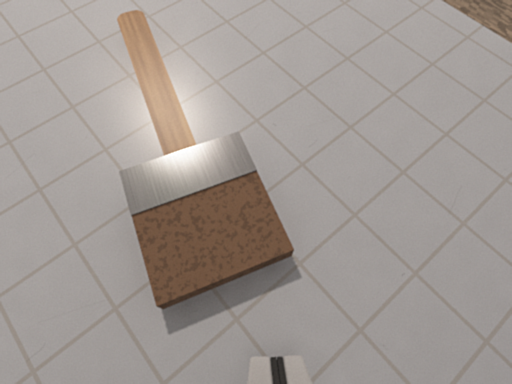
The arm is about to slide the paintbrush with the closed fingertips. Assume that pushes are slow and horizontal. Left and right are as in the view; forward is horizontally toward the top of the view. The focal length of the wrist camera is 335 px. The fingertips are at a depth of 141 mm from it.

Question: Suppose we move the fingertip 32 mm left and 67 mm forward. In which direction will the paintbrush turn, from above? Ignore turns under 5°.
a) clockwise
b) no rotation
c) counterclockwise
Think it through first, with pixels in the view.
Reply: The push goes from [276, 368] to [210, 217].
In the view, it goes mostly up.
The center of mass is at [184, 160].
The push's line passes through the center of mass.
Pushing up, through the center of mass, slides it with almost no turn.
Answer: b
